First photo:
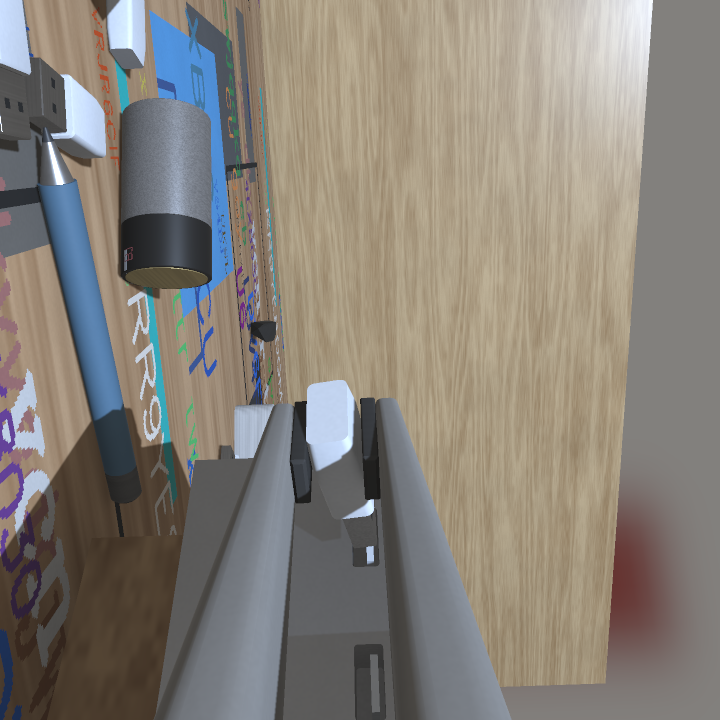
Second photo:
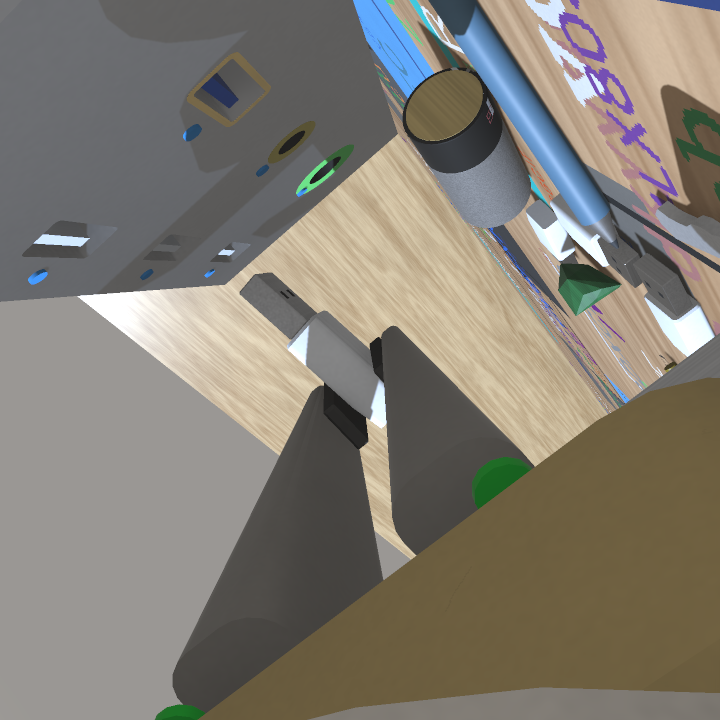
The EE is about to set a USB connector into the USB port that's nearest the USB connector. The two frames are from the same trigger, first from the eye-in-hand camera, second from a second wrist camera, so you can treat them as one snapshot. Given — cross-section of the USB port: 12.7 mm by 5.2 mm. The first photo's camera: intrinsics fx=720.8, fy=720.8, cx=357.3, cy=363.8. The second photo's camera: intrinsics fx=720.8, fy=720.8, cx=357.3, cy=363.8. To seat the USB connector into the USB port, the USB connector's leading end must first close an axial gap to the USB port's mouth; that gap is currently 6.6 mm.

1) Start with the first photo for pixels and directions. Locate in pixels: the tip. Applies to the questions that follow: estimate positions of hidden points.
(364,519)
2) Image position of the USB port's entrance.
(365,536)
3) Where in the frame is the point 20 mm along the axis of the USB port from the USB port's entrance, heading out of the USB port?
(362,481)
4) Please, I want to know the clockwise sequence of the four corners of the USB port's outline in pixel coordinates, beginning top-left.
(351,508), (376,508), (379,566), (352,567)
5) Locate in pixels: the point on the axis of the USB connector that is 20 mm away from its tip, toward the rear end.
(343,459)
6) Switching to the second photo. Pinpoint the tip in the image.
(255,281)
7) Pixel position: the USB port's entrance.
(231,252)
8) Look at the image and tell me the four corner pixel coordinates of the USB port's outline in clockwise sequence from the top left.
(209,261), (231,241), (251,244), (231,262)
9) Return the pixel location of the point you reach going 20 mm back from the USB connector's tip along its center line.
(339,357)
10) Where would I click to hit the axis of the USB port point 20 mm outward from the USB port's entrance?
(303,340)
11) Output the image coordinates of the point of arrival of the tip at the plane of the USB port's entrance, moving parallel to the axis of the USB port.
(231,252)
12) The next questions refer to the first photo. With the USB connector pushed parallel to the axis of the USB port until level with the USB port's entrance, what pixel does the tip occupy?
(365,536)
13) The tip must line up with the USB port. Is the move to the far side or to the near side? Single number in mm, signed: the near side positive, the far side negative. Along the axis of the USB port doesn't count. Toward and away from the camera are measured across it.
0
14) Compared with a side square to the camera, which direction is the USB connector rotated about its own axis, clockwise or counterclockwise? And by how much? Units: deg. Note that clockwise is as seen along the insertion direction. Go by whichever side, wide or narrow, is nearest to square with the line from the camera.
14° clockwise
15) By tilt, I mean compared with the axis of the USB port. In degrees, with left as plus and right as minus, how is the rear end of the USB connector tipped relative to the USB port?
+9°
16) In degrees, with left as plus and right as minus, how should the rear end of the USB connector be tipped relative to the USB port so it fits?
-9°
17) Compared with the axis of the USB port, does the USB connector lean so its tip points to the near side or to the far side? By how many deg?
1° to the near side
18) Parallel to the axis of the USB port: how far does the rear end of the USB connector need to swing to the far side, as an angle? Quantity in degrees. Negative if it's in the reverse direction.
-1
